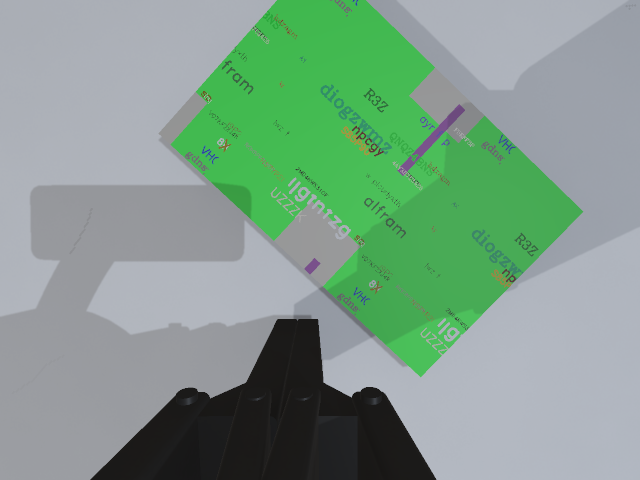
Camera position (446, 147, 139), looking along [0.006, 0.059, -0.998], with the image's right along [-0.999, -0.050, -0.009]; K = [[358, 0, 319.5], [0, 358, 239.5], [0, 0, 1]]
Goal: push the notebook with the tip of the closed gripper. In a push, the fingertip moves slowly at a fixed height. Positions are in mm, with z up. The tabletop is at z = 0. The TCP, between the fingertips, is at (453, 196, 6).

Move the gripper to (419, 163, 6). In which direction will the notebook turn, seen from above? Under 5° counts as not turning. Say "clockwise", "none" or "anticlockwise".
anticlockwise
